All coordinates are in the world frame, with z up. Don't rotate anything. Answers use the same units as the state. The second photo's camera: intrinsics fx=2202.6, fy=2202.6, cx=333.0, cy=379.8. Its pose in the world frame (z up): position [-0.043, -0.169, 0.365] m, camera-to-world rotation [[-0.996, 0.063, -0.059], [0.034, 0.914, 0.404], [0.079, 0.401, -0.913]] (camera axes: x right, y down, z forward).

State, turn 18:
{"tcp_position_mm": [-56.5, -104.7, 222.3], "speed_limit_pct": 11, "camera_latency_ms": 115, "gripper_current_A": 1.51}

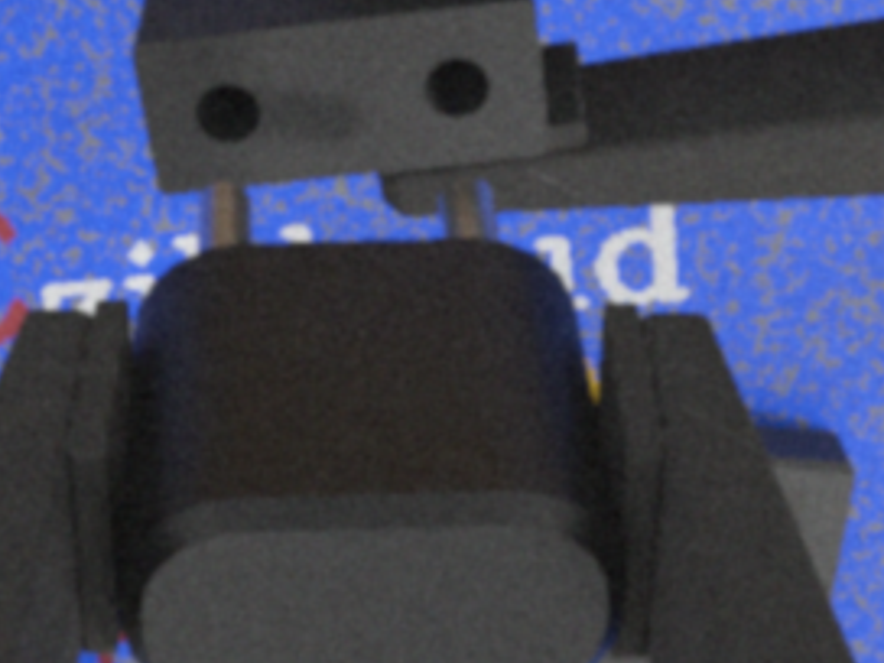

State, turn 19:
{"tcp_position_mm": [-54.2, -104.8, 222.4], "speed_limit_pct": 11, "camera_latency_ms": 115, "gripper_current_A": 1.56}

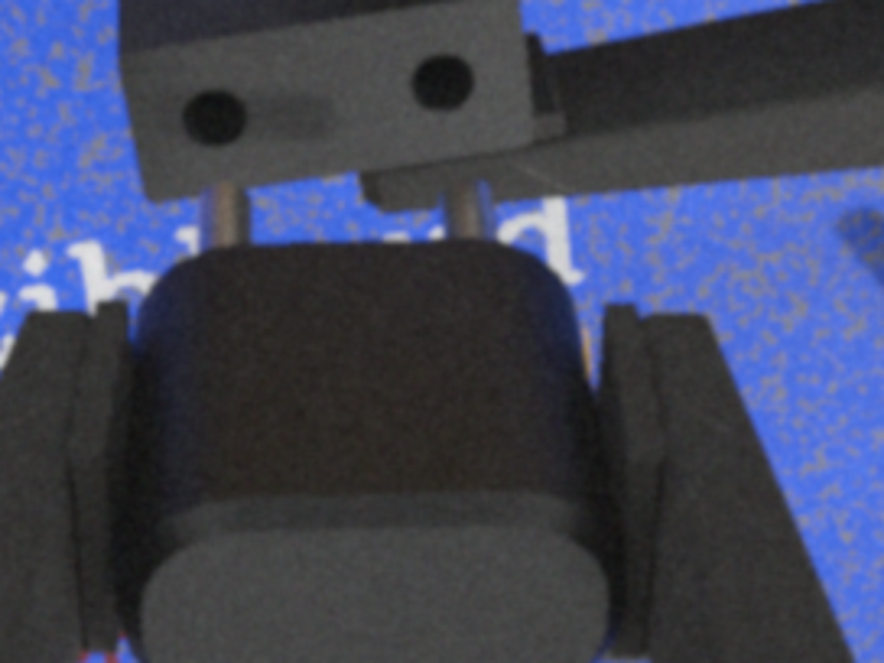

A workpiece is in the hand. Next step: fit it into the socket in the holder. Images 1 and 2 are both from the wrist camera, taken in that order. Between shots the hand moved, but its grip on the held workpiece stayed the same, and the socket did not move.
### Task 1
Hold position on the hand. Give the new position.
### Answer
[-54.2, -104.8, 222.4]
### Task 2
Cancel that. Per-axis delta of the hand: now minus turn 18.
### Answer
[2.3, -0.1, 0.1]
